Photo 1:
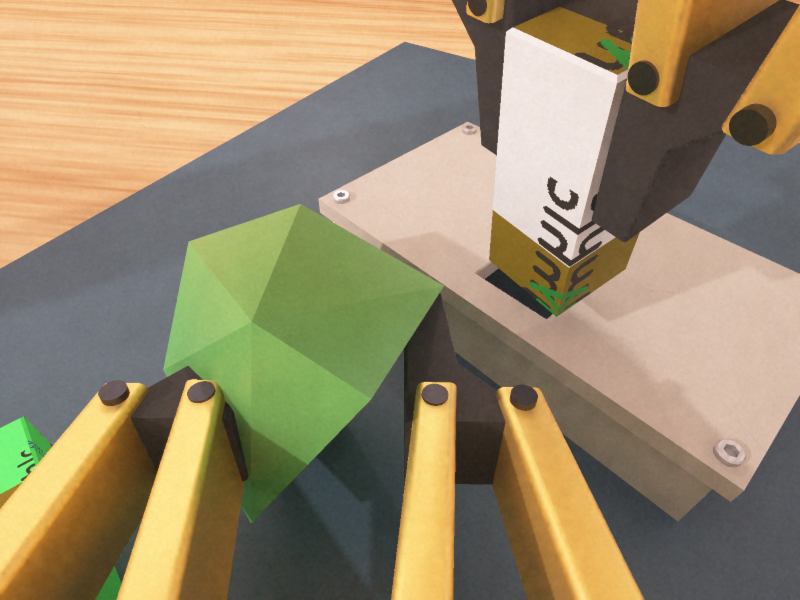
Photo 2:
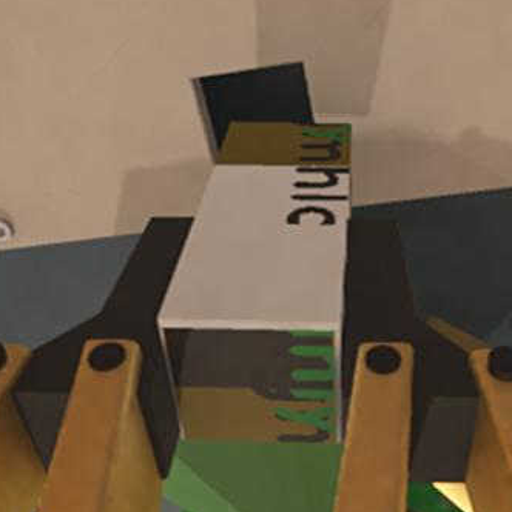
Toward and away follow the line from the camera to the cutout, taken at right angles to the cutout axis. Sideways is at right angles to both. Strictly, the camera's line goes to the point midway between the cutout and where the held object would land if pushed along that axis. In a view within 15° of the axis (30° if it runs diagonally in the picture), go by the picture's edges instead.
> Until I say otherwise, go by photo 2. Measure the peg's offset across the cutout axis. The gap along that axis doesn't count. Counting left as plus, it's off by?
-10.5 mm
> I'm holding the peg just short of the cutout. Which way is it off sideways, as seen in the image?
Right.
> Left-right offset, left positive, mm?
-10.5 mm
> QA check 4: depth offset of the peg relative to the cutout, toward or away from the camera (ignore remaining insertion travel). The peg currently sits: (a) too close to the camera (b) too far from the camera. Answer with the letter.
b
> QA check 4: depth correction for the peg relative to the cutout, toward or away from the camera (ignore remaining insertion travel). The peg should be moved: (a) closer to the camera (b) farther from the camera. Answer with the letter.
a
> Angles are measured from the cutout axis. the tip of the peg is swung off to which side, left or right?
left
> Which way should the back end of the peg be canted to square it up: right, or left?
It should be canted left.
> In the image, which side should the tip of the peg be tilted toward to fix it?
Right
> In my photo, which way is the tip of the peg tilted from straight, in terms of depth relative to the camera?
Toward the camera
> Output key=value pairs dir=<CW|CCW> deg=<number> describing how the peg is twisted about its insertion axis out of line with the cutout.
dir=CW deg=9
